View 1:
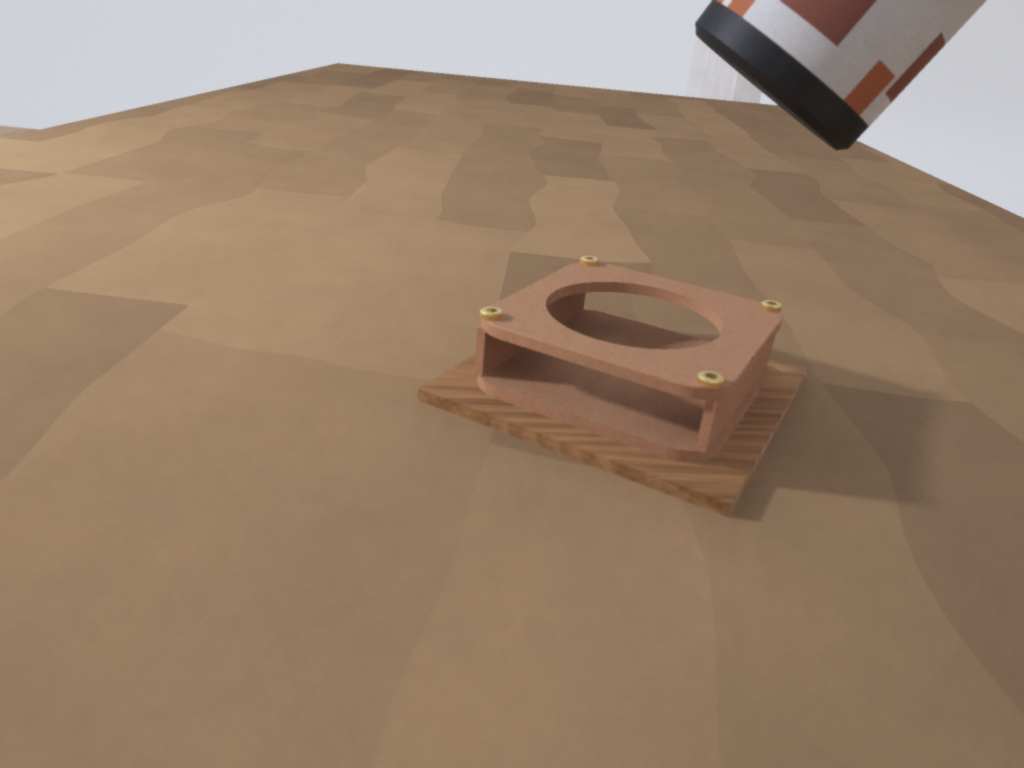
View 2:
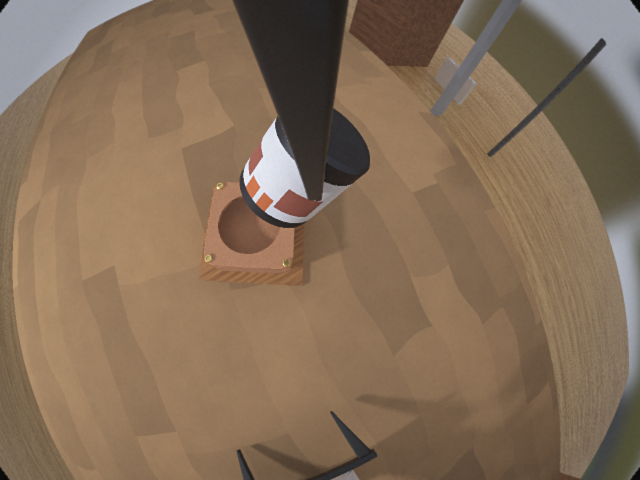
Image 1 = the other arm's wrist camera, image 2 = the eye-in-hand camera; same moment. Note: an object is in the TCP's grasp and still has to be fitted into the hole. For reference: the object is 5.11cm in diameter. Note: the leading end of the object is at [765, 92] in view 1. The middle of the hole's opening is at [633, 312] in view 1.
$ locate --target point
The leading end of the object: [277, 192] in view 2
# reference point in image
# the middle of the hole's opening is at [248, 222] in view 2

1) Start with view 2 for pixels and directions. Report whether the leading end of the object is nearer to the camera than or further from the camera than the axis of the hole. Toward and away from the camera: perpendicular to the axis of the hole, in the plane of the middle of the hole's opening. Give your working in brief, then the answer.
View 2: leading end at [277, 192], hole at [248, 222]
View 1: leading end at [765, 92], hole at [633, 312]
Let g be the gap along the axis, d the offset away from view 2's camera, and s the offset to the right in view 2
s ≈ 24.7 mm
In view 2 it looks 11.6 mm out along the axis: 0.39 g + 0.91 d - 0.13 s = 11.6
In view 1 it looks 61.1 mm out along the axis: 0.94 g + 0.35 d - 0.01 s = 61.1
Solving: g = 70.4 mm, d = -13.9 mm
Answer: nearer

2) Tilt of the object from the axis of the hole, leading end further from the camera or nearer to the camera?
nearer

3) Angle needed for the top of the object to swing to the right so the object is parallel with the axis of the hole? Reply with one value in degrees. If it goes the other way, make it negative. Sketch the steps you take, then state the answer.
Leading end at [277, 192]
50 mm back along its center line: [326, 137]
If it were straight, that would be at [275, 139]
The difference has a component of 53.6 px to the right
At about 2.12 px/mm, that's 53.6 / 2.12 = 25.3 mm
Its top leans asin(25.3 / 50) = 30° that way, so its leading end points to the left
Answer: -30

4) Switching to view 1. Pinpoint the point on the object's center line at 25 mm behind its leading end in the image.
[839, 4]

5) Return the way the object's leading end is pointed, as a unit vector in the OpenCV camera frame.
[-0.57, 0.69, 0.44]

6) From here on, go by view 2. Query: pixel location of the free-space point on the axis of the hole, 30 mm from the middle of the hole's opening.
[243, 208]

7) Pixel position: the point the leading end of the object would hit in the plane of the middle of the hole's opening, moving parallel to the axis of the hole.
[278, 231]

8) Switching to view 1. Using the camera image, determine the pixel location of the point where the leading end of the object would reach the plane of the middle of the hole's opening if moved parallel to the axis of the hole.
[710, 341]
